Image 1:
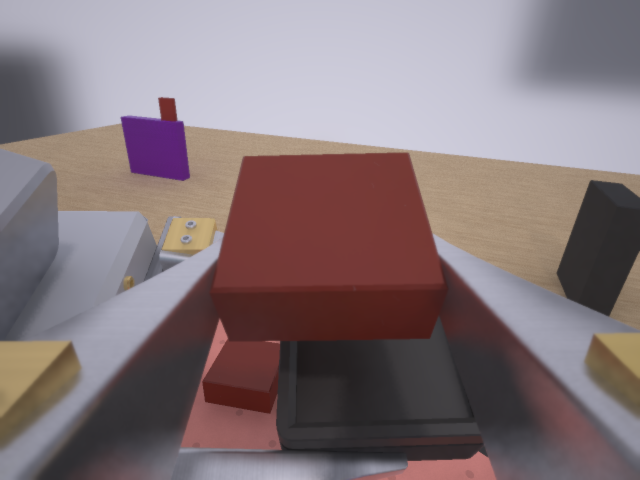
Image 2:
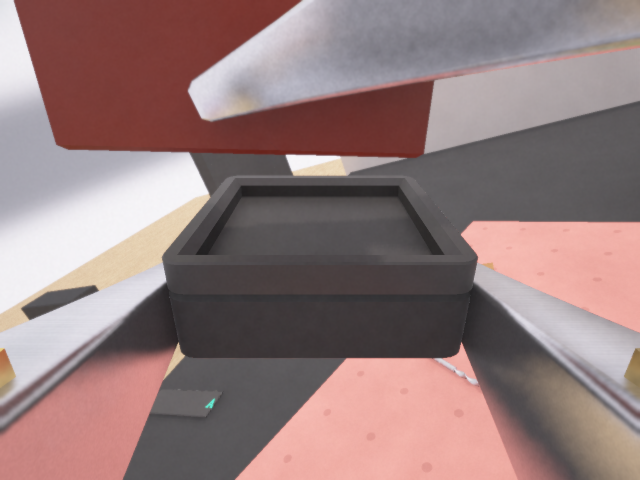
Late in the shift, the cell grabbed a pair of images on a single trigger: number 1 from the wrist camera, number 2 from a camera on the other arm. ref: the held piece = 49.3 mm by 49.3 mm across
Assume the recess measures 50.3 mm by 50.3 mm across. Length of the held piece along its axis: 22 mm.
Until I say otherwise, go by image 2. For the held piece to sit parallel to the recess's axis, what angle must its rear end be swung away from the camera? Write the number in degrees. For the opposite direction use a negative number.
+2

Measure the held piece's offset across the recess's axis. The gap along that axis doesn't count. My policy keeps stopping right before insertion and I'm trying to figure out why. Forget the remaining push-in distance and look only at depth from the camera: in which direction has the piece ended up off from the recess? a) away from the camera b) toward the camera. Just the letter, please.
b

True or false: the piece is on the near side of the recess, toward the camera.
True

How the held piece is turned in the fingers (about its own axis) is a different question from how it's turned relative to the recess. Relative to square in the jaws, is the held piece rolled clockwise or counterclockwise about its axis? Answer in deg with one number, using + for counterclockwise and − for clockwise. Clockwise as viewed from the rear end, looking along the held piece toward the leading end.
0

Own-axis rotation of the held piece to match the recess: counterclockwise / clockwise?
Counterclockwise
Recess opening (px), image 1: [376, 334]
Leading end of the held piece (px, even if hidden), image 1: [327, 265]
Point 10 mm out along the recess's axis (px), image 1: [379, 317]
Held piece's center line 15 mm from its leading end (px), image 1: [327, 228]
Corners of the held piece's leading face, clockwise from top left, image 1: [256, 211], [397, 209], [425, 337], [233, 340]
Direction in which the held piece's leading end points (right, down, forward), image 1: [0.03, 0.69, 0.73]
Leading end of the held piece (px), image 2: [267, 124]
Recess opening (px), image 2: [320, 206]
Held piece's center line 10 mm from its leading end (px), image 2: [264, 67]
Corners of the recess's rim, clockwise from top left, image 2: [240, 179], [399, 179], [449, 250], [190, 250]
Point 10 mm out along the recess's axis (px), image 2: [320, 167]
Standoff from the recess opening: 22 mm
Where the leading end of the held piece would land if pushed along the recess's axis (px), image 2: [273, 230]
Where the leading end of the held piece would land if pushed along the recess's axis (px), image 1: [326, 308]

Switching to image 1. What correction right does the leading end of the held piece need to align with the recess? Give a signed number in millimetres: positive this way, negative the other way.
+17
